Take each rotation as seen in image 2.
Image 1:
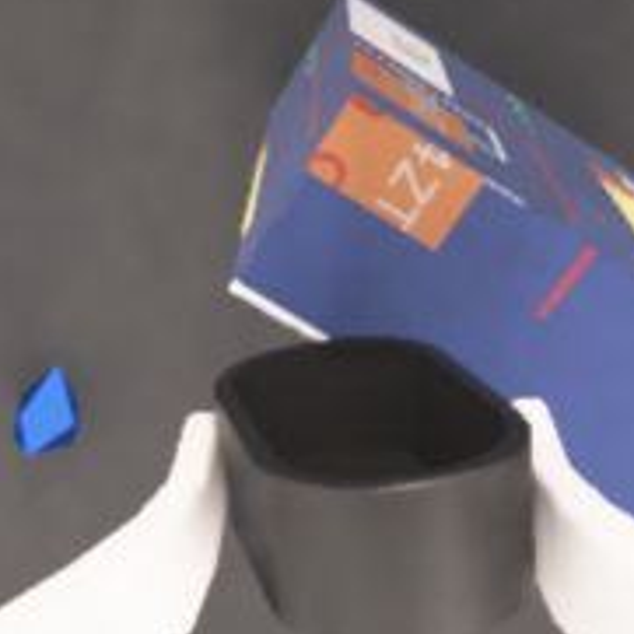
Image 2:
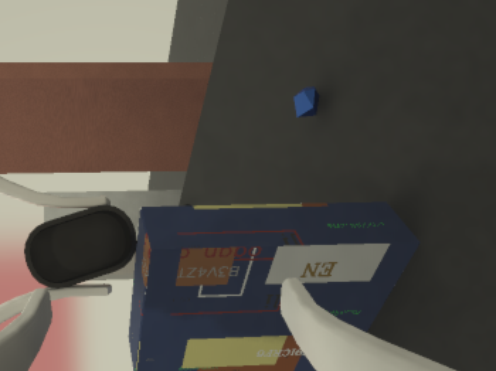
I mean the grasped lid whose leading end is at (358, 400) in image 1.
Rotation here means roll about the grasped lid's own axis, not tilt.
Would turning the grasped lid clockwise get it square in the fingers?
Yes

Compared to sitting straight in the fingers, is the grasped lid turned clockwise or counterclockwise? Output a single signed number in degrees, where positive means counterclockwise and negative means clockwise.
16

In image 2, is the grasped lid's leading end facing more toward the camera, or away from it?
Toward
